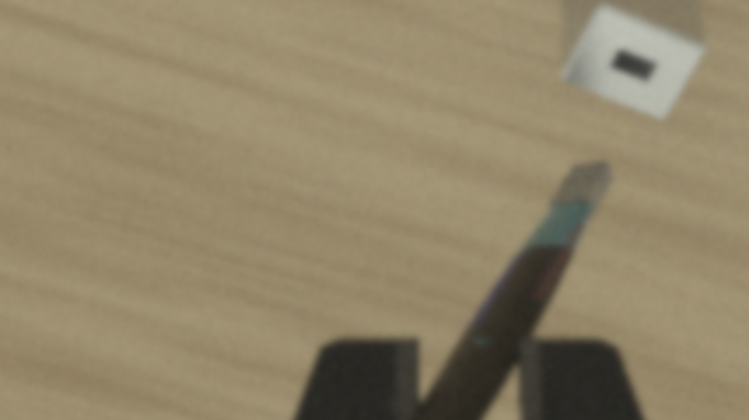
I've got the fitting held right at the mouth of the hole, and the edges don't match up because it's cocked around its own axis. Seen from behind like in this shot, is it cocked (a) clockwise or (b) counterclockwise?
b

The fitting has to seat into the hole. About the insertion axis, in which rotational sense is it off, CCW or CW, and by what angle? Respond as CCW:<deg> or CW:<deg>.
CCW:39.1

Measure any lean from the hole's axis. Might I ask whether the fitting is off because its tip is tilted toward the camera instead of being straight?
No

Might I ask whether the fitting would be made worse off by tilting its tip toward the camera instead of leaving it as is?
No

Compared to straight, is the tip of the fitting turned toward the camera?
No

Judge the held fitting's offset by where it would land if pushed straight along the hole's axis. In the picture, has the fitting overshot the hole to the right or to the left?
It has overshot to the left.

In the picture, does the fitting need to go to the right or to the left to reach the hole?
It needs to go to the right.

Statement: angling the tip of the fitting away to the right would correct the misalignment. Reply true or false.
false

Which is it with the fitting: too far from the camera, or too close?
Too far from the camera, 12 mm.

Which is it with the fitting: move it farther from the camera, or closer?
Move it closer to the camera, 12 mm.

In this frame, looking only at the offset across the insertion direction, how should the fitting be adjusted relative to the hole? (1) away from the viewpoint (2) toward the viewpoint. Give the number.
2
